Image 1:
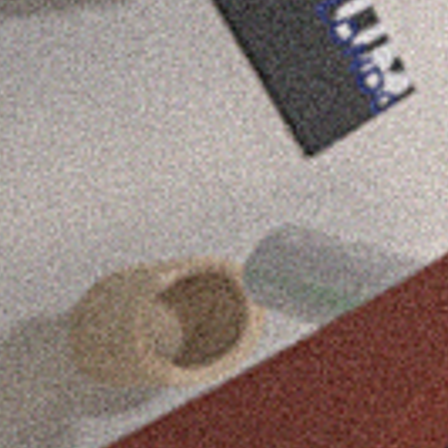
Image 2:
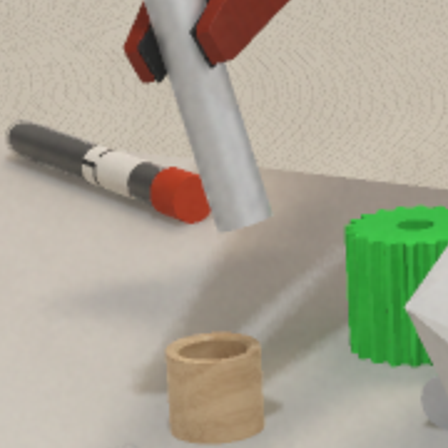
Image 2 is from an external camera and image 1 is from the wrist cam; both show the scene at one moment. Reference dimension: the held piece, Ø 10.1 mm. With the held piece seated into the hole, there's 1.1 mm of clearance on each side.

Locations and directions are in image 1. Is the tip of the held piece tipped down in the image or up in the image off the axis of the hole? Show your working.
Tip at [284, 266]
10 mm back along its center line: [343, 284]
If it were straight, that would be at [340, 260]
The difference has a component of 25.1 px down in the image
At about 8.92 px/mm, that's 25.1 / 8.92 = 2.8 mm
Its rear end leans asin(2.8 / 10) = 16° that way, so its tip points up in the image
Final answer: up
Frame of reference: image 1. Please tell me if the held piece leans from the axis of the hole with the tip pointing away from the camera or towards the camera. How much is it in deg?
towards, 5°
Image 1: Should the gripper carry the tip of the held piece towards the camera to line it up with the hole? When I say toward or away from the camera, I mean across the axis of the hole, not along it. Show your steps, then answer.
Image 1: tip at [284, 266], hole at [203, 319]
Image 2: tip at [245, 223], hole at [213, 347]
Let g be the gap along the axis, d the offset away from image 1's camera, and s the offset downward in image 1
s ≈ -5.6 mm
In image 1 it looks 7.5 mm out along the axis: 0.5 g + 0.87 d + 0.03 s = 7.5
In image 2 it looks 21.1 mm out along the axis: 0.95 g - 0.21 d + 0.24 s = 21.1
Solving: g = 22.7 mm, d = -4.2 mm
Final answer: no
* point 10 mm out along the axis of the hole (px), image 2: [209, 293]
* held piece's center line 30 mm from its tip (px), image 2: [193, 58]
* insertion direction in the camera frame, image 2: [0.03, 0.97, 0.24]
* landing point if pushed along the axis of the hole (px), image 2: [252, 347]
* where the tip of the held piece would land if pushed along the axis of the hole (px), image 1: [171, 278]
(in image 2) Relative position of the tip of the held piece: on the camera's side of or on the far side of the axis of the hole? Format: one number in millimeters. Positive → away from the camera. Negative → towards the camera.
-1.4
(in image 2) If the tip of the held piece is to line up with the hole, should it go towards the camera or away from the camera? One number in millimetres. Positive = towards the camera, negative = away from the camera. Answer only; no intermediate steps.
-1.4
